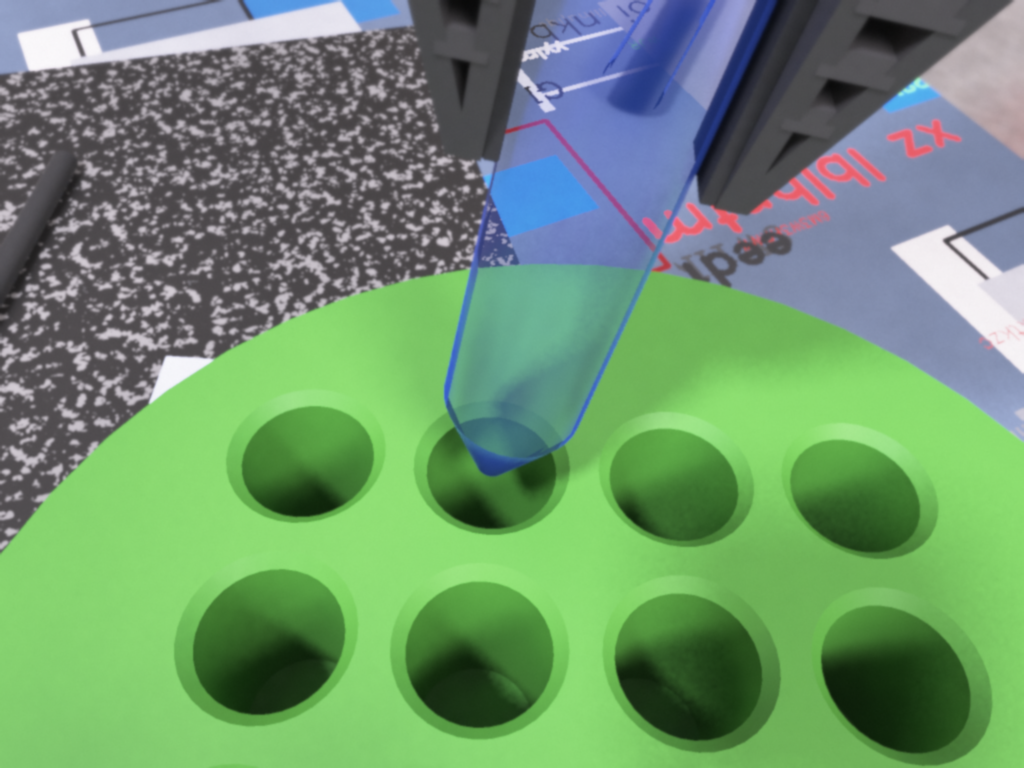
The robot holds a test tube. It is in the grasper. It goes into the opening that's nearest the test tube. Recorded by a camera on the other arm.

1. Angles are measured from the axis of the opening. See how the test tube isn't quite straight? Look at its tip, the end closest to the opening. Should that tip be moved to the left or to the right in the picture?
Right
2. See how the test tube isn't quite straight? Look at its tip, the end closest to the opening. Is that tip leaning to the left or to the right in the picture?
Left
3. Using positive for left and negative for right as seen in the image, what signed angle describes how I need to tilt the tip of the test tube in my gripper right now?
-8°
